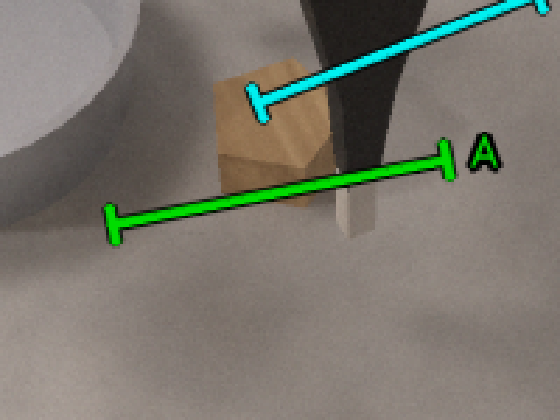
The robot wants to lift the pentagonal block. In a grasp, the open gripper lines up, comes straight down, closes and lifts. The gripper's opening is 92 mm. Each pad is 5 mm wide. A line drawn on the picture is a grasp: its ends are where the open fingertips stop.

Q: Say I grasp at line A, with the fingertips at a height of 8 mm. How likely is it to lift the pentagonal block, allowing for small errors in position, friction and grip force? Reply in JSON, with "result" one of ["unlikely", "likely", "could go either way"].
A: {"result": "unlikely"}
